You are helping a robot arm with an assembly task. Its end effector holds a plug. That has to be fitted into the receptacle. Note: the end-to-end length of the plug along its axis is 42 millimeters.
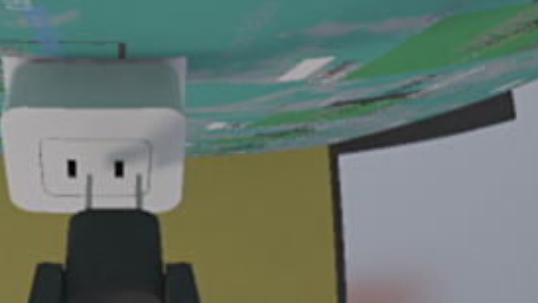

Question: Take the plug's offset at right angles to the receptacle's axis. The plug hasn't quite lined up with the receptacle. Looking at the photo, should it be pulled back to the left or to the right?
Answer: It should be pulled back to the left.
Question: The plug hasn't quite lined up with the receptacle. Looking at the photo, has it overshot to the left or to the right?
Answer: It has overshot to the right.
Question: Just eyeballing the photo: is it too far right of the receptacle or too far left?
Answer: It's too far right.
